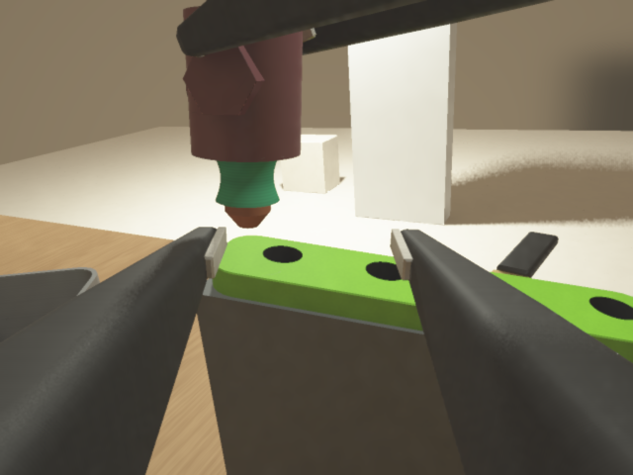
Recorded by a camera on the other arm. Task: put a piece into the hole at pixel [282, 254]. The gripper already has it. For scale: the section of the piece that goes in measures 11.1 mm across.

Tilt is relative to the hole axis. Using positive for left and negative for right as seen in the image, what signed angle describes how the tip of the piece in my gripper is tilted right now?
-3.0°
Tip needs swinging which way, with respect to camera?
Away from the camera.
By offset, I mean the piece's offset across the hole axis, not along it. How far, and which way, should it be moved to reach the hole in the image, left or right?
9.7 mm right
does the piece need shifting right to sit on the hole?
yes
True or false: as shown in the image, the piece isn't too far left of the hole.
False
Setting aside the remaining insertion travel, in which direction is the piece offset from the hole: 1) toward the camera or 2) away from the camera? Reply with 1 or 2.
1
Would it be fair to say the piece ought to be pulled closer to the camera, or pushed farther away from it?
pushed
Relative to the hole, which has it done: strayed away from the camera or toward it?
toward
